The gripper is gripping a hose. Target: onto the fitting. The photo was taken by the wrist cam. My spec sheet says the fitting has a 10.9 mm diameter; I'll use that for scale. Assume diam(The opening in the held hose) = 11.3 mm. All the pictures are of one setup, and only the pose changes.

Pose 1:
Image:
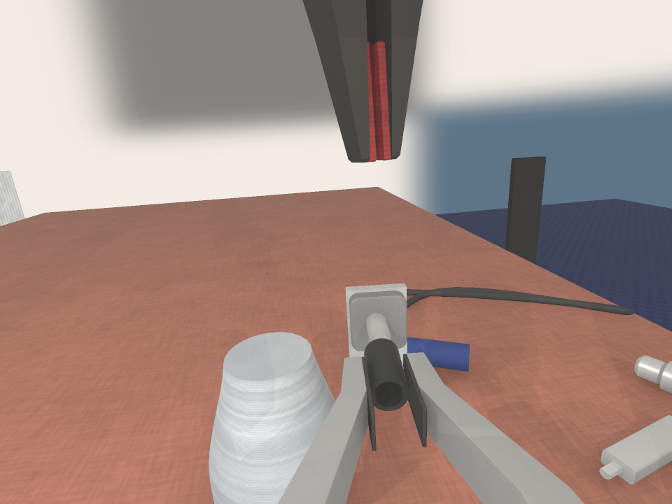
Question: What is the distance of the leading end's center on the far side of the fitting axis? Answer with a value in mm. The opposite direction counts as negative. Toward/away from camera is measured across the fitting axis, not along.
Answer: -4
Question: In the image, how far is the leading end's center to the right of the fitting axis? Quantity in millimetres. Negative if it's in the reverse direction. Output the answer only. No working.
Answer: -1
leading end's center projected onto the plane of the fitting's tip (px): [377, 336]

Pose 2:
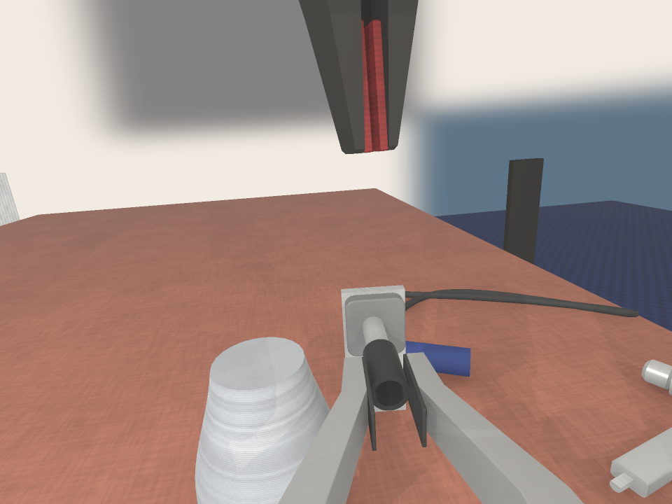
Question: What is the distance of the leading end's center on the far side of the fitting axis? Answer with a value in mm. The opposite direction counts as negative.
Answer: 0
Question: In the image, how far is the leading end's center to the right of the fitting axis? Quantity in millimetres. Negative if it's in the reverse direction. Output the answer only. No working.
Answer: 0
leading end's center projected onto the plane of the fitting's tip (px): [378, 348]

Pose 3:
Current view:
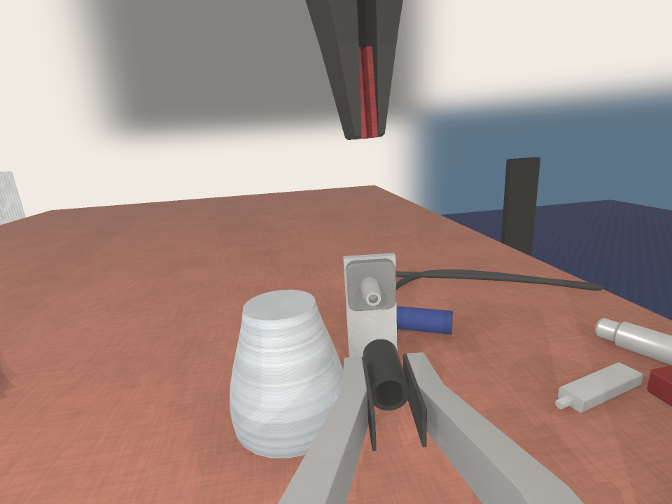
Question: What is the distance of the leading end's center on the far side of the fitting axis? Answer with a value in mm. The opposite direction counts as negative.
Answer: 3
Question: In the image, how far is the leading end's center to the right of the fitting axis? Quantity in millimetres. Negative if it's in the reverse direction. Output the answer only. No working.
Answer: -4
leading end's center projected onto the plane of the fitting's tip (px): [367, 305]

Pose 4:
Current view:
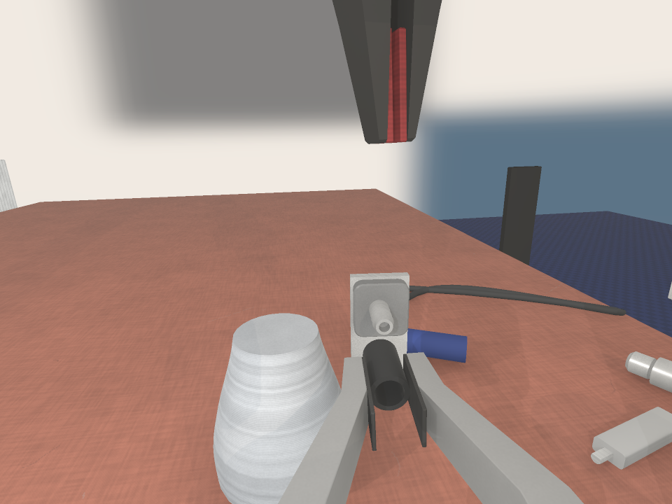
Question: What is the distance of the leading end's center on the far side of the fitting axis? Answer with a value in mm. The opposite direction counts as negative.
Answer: 1
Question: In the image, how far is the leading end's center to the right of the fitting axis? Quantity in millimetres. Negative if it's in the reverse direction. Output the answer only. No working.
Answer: -5
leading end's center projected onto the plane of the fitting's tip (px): [374, 331]
